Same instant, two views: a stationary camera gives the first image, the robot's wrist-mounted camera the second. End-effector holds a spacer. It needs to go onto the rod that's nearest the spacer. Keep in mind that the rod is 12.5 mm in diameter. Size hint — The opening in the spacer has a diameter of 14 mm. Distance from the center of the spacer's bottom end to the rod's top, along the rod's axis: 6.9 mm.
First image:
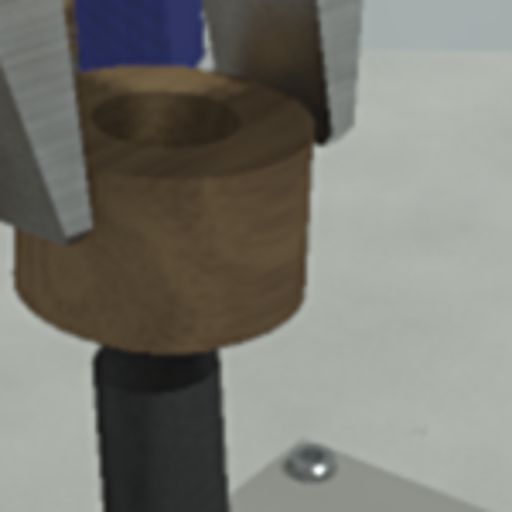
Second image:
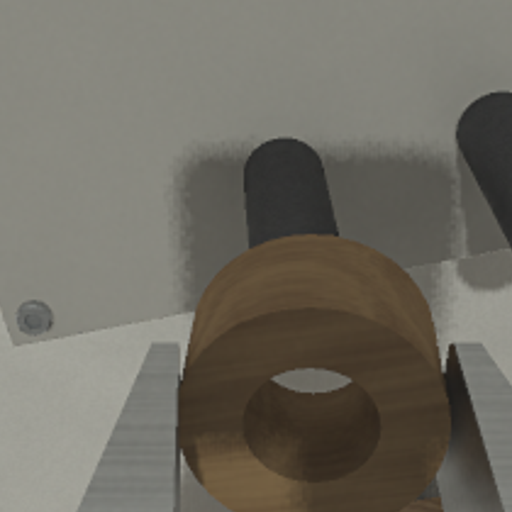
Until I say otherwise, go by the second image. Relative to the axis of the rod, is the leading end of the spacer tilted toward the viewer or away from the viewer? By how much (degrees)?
away, 3°
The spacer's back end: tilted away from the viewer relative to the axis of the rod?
no
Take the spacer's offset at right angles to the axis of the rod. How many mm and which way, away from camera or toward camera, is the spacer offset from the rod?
2 mm toward the camera.
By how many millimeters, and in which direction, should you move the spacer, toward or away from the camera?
2 mm away from the camera
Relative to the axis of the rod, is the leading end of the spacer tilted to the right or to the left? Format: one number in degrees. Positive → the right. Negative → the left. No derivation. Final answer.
5
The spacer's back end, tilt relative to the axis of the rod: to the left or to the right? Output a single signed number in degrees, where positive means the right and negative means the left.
-5
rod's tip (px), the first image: [154, 342]
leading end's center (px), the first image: [159, 282]
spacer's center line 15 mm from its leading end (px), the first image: [165, 132]
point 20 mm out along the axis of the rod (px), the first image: [141, 148]
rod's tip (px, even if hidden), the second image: [305, 321]
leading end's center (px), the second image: [312, 342]
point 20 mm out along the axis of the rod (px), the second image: [321, 424]
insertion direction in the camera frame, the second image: [0.00, -0.46, 0.89]
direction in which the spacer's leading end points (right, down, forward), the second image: [0.09, -0.43, 0.90]
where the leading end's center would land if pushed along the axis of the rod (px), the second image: [307, 310]
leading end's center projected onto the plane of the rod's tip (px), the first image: [163, 349]
